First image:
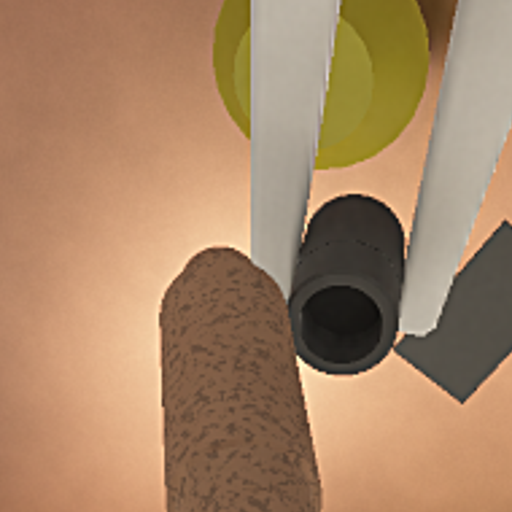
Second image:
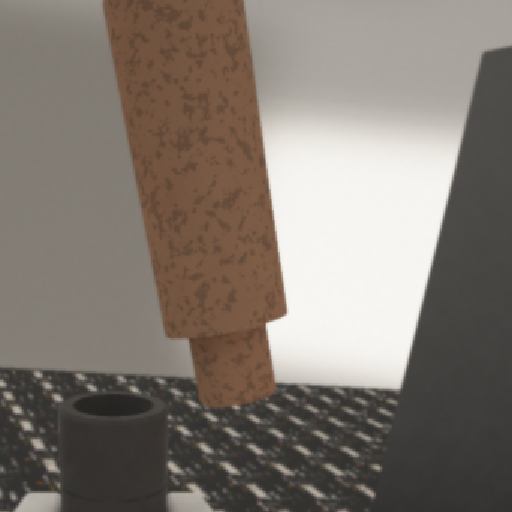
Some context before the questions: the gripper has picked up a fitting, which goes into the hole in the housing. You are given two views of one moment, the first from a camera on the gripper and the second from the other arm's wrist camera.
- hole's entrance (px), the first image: (340, 325)
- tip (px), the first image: (219, 280)
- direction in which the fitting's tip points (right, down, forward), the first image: [-0.10, -0.61, 0.79]
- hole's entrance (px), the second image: (113, 404)
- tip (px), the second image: (237, 396)
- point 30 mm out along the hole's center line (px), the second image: (112, 90)
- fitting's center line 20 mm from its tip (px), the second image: (203, 190)
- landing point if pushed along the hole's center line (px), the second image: (237, 413)
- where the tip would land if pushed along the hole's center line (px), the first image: (222, 274)
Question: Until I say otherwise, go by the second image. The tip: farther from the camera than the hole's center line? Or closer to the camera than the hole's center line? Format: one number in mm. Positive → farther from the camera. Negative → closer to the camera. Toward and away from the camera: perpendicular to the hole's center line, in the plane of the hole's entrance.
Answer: -2.1
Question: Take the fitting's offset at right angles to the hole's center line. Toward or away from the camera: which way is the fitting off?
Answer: Toward the camera
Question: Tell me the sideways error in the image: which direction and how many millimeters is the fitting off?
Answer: Right, 12.7 mm
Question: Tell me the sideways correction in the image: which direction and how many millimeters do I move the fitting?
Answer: Left, 12.7 mm
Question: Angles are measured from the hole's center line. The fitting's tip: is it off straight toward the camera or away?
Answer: Toward, by 3°.
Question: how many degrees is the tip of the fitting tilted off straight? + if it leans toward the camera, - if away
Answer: +3°
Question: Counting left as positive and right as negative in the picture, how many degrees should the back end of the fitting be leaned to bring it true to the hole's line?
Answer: -12°
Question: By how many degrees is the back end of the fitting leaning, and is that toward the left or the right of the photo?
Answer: 12°, toward the left.
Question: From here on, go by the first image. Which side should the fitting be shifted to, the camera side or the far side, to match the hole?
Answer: The far side, 1.8 mm.
